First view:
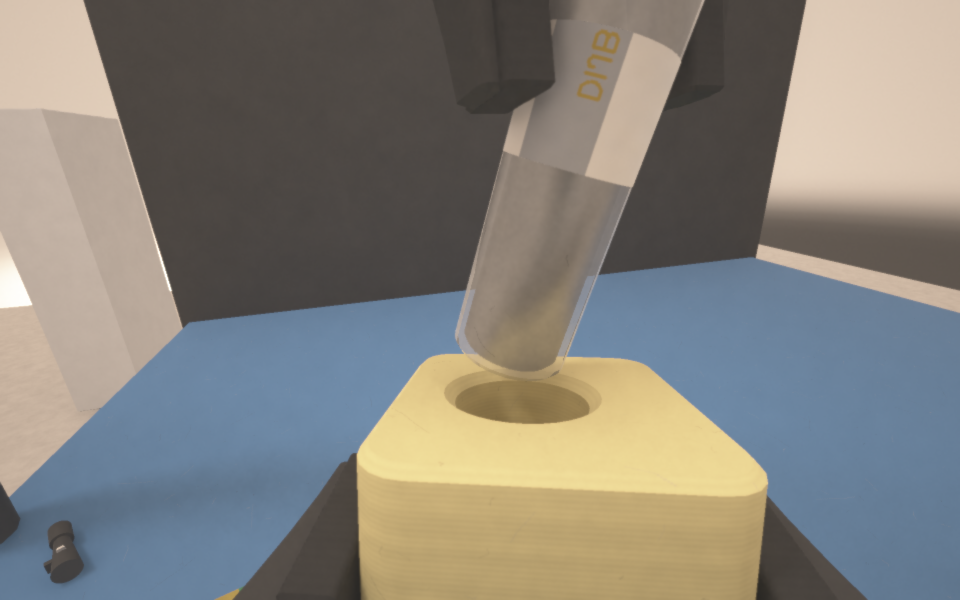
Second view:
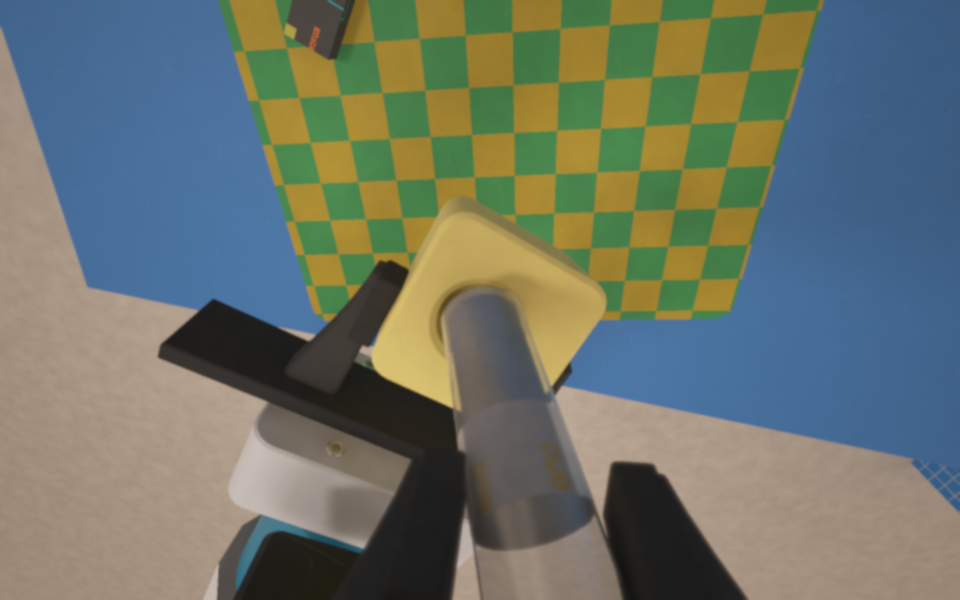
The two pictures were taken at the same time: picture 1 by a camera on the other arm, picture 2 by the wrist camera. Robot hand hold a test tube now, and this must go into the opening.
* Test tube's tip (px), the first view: [507, 351]
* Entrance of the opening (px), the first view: [521, 391]
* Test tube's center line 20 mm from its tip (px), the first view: [547, 229]
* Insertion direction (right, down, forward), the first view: [-0.01, 0.99, 0.13]
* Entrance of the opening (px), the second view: [479, 326]
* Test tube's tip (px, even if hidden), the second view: [481, 315]
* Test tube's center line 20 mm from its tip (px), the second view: [500, 391]
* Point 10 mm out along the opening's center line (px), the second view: [482, 346]
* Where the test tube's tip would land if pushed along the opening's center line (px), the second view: [480, 307]
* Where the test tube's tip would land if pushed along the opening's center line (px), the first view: [506, 381]

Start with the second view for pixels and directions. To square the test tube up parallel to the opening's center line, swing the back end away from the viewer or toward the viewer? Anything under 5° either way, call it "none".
Toward

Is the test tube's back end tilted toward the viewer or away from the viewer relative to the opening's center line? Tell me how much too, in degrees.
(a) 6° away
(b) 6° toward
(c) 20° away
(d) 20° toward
c

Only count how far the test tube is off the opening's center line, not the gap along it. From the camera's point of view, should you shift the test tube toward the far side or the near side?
The far side

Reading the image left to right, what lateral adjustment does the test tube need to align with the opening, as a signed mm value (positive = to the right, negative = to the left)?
-0.9 mm

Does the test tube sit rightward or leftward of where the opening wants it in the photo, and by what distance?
Rightward, 0.9 mm

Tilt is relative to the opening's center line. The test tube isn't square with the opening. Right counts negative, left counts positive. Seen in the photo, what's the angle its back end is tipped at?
-3°

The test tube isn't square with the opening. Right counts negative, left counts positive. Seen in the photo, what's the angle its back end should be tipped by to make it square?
3°

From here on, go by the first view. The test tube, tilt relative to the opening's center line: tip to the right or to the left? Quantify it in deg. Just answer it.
Left, 15°

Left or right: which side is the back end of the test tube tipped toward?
Right
